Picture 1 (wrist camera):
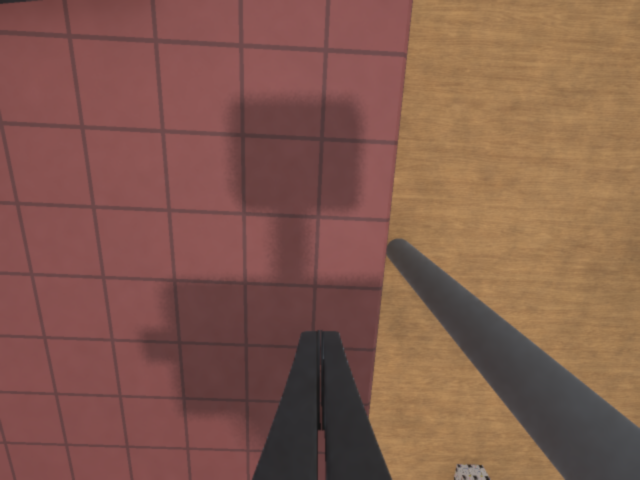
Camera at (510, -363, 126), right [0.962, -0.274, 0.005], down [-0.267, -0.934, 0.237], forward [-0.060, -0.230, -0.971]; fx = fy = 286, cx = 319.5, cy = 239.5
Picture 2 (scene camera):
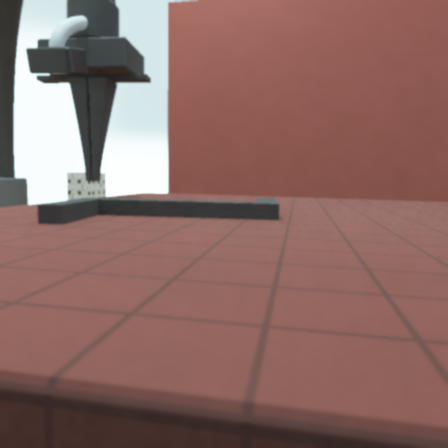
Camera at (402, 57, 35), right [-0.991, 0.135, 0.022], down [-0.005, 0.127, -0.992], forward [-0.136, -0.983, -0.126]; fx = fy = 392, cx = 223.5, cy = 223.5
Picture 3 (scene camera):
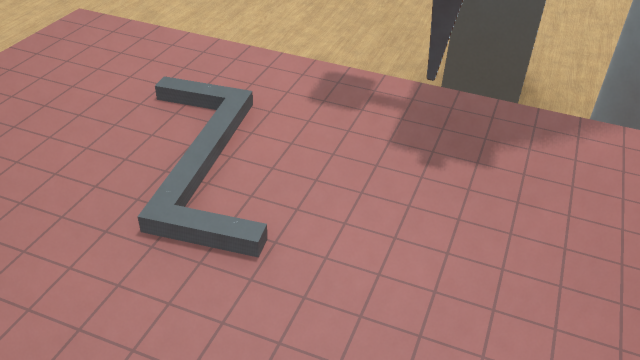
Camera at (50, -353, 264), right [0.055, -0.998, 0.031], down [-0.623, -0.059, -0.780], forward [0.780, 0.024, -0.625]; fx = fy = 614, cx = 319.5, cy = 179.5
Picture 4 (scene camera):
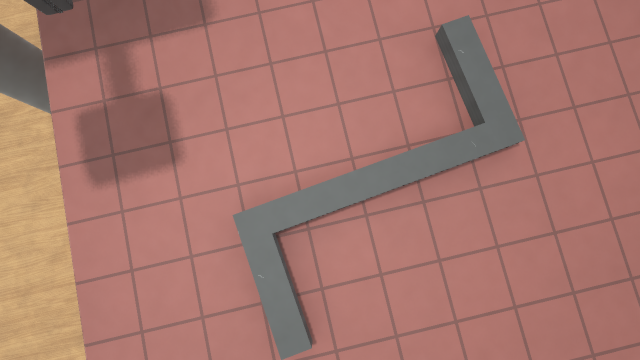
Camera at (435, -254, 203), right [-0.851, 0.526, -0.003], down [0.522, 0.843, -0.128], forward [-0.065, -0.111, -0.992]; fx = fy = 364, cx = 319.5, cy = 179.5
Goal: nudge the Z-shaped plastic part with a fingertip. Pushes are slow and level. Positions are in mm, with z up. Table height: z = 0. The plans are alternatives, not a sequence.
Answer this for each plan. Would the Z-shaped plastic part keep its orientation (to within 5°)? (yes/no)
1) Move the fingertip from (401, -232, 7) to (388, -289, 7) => yes
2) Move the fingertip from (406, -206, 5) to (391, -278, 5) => yes
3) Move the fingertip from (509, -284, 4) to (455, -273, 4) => yes
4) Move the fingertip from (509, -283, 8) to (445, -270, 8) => yes
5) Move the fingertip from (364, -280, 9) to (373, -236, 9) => no
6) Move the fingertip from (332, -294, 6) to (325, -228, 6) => no
